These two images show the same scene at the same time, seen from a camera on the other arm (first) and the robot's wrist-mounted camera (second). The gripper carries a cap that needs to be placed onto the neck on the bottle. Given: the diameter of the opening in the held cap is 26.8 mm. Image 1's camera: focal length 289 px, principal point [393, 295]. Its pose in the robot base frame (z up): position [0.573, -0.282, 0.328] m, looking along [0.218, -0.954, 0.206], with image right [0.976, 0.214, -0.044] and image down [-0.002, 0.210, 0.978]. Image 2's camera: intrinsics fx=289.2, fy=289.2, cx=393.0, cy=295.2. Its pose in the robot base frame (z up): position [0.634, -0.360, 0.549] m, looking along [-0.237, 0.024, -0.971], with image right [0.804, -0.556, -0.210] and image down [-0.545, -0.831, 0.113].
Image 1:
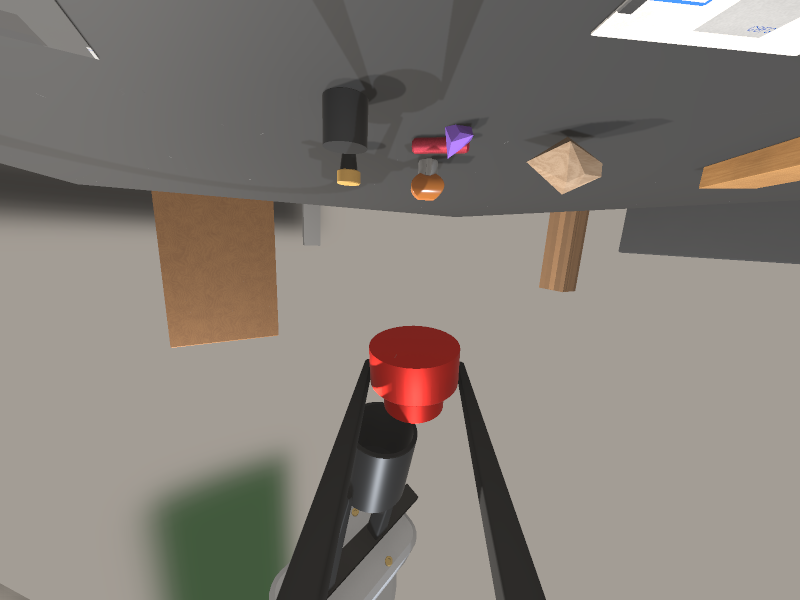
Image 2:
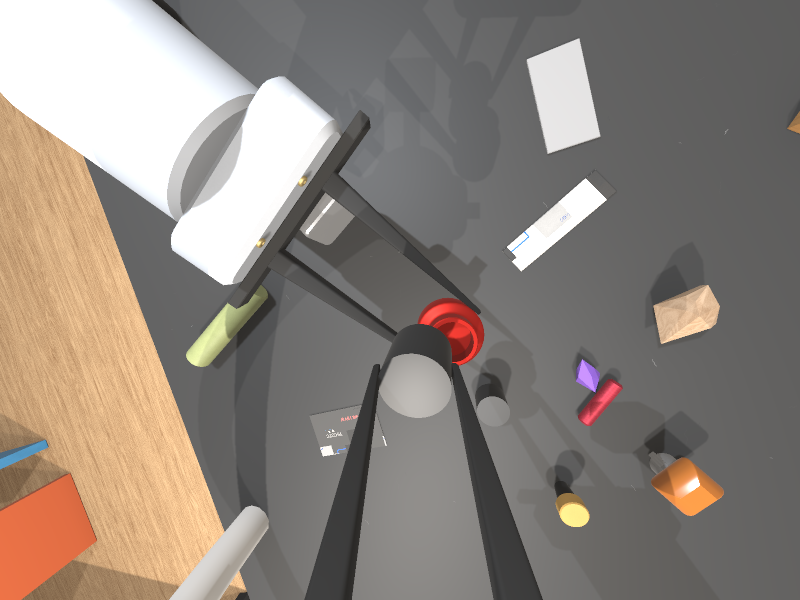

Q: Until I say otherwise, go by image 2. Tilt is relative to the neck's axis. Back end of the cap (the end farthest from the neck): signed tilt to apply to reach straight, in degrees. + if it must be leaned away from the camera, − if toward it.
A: -8°
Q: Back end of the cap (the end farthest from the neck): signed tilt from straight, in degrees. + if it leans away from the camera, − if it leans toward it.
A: 8°
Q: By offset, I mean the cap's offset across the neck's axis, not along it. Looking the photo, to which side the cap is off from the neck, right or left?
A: Left
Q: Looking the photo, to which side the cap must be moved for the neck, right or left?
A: Right
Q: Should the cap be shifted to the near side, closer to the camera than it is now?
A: Yes
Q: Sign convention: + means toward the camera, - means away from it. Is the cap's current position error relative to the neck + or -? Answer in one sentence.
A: The error is -.
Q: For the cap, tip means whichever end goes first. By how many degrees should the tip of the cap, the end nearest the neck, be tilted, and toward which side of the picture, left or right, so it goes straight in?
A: 7° to the left
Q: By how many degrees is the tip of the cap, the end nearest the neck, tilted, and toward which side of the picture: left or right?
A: 7° to the right
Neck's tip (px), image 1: [413, 403]
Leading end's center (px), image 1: [382, 426]
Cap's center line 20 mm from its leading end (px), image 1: [375, 461]
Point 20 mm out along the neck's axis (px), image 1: [412, 438]
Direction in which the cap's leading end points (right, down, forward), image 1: [0.17, -0.93, -0.34]
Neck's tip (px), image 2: [452, 342]
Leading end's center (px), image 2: [421, 351]
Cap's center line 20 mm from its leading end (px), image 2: [416, 372]
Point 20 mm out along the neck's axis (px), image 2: [457, 356]
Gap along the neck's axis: 4.4 mm
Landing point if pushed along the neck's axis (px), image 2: [421, 348]
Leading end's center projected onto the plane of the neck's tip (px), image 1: [382, 418]
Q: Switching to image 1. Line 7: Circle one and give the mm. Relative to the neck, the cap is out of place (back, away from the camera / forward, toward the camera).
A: Forward, toward the camera, 9.3 mm
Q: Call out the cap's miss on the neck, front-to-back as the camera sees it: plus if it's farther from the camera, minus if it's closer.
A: -9.3 mm
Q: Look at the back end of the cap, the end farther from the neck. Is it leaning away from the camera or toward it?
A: Away
